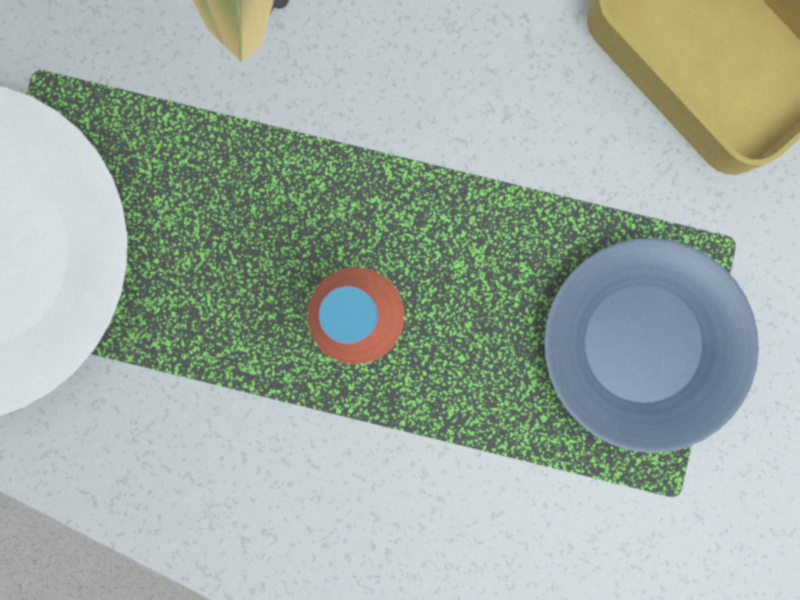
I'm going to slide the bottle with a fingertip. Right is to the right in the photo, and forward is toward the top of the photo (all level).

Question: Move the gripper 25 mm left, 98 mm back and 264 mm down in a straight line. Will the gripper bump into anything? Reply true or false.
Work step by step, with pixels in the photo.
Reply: Path of the gripper's tip: (235, 40) to (309, 352)
Height above the table: 288 mm to 24 mm
After 179 mm, a finger hits the bottle at (326, 296).
Answer: true
